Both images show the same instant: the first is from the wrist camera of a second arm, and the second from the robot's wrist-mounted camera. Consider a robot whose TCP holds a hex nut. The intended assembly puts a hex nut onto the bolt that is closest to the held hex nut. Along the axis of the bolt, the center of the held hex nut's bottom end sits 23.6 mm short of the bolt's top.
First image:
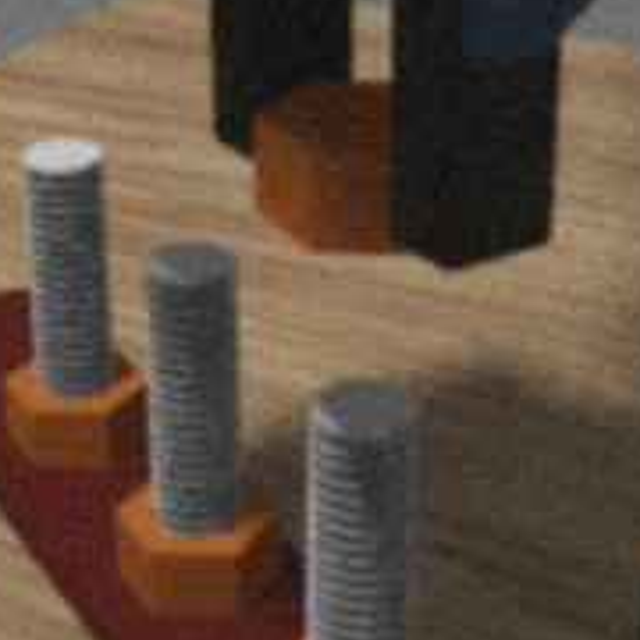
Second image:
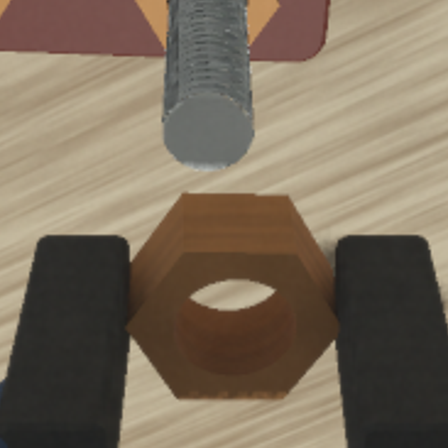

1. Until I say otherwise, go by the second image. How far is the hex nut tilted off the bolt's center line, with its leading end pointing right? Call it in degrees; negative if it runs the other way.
-2
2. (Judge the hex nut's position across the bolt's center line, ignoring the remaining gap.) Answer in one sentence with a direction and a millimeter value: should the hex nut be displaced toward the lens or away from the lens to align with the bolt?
It should be displaced 1.8 mm toward the lens.
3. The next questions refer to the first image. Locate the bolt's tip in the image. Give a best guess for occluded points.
(364, 403)
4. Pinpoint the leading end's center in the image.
(366, 212)
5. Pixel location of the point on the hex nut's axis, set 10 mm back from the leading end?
(370, 118)
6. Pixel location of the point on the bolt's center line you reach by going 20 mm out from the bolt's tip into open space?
(367, 232)
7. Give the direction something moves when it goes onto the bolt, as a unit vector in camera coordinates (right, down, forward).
[0.03, 0.91, 0.42]
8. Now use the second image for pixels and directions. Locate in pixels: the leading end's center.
(230, 264)
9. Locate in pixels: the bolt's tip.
(208, 134)
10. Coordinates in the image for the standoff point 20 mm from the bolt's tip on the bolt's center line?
(208, 231)
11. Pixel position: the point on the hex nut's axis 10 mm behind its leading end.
(234, 327)
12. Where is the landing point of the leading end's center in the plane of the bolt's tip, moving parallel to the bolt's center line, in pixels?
(227, 146)
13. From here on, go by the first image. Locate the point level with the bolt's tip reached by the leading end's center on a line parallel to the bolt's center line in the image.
(363, 418)
